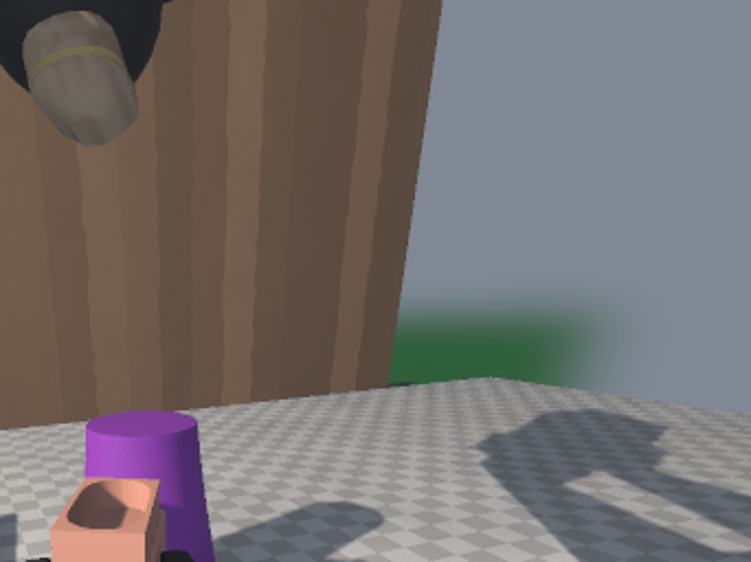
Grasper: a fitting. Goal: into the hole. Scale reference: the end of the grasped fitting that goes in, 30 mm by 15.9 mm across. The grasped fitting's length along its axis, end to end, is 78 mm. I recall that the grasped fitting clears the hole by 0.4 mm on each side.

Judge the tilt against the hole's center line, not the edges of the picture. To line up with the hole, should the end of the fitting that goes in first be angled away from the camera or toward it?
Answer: away
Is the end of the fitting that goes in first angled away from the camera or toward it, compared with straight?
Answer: toward
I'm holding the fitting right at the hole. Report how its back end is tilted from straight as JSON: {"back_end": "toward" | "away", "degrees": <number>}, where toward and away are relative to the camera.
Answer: {"back_end": "away", "degrees": 8}
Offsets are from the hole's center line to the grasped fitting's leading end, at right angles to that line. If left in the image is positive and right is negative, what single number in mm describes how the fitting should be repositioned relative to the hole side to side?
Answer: -0.9 mm
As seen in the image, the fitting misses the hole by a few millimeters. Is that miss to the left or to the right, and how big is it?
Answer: To the left, 0.9 mm
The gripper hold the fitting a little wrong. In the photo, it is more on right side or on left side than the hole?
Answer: Left side
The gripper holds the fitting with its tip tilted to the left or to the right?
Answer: The tip is tilted to the right.
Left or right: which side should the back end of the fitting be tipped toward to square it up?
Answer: Right
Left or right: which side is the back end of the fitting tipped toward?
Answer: Left
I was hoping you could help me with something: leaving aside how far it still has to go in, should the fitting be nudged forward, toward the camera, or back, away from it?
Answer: forward
